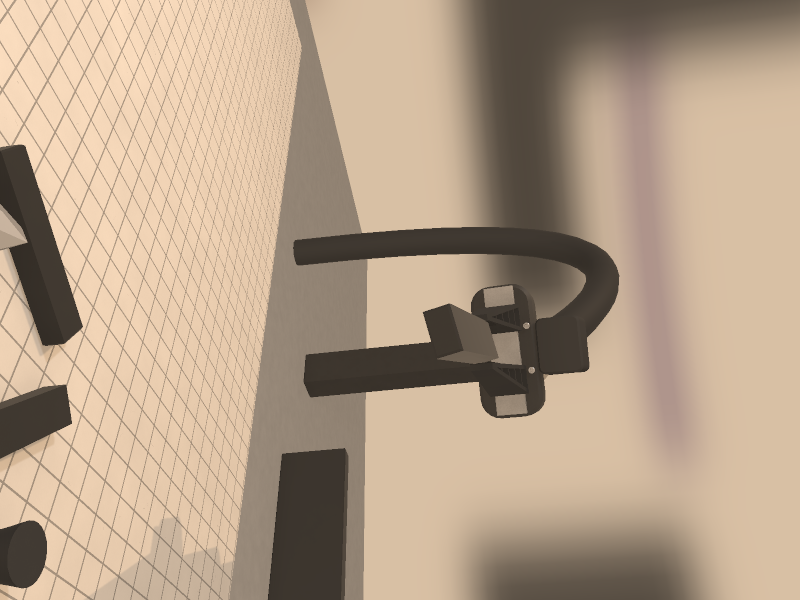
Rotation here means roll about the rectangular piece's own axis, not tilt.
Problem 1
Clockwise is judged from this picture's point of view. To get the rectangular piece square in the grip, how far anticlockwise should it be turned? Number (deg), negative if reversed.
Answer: -10.6
